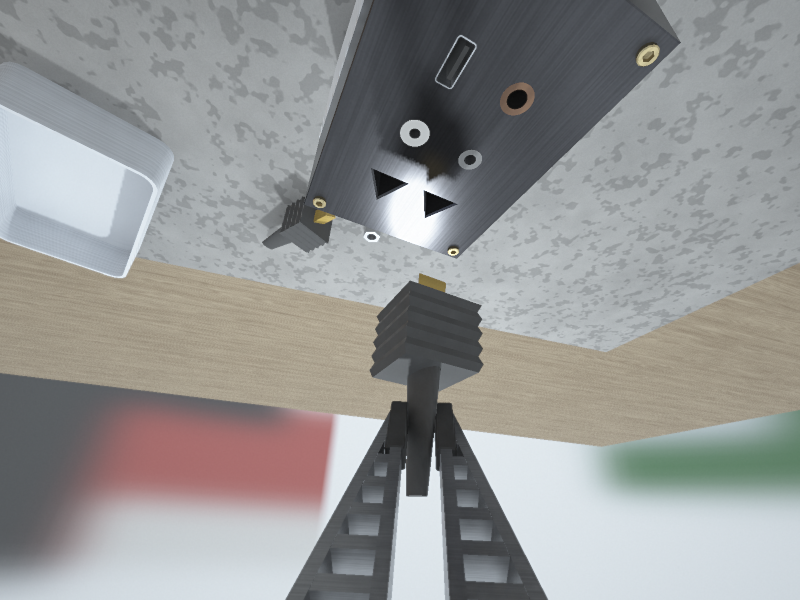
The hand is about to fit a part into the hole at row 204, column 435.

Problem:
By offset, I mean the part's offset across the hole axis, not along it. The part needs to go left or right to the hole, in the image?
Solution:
Right
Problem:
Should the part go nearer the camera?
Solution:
Yes
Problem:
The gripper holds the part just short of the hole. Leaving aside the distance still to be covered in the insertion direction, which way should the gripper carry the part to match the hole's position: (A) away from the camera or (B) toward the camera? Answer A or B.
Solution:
B
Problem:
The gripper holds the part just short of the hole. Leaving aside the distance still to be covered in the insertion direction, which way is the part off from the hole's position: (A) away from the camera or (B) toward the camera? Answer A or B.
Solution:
A
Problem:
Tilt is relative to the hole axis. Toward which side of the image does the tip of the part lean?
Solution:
Right
